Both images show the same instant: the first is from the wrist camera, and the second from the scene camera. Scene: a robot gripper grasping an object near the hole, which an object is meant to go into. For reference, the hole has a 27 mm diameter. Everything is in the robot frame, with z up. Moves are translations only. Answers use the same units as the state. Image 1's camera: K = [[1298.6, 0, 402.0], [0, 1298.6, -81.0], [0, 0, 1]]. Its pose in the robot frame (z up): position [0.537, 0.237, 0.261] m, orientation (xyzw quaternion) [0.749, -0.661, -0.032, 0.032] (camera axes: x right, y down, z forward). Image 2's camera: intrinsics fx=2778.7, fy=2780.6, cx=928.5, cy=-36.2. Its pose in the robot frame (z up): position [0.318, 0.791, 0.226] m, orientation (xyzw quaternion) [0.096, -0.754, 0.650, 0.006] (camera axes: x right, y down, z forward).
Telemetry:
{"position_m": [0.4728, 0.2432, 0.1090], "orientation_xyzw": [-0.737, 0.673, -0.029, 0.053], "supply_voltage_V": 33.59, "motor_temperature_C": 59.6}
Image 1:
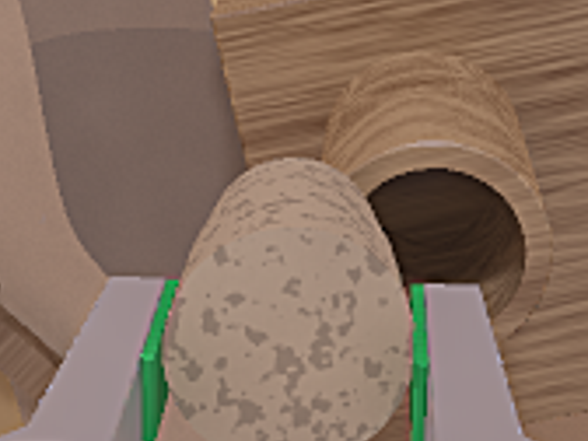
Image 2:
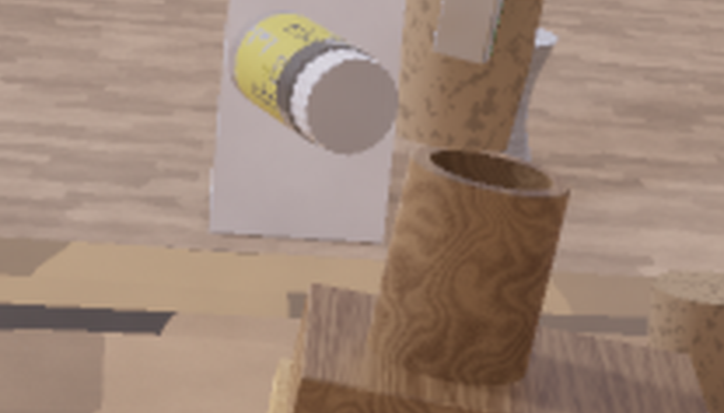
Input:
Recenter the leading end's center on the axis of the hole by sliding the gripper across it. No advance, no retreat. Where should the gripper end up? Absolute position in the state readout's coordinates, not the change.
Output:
[0.4682, 0.2229, 0.1077]

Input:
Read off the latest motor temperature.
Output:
59.6 C

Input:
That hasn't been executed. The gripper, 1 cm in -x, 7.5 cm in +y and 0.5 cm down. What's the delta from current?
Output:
[-0.0100, 0.0750, -0.0050]
